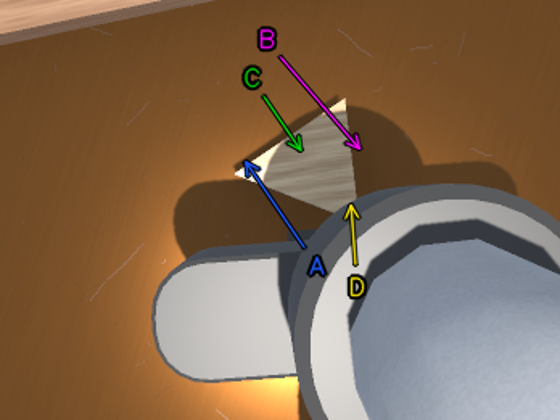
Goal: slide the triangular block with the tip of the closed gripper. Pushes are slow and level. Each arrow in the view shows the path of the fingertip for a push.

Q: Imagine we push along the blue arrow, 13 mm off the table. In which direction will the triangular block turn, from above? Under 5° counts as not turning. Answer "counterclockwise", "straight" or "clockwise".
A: clockwise
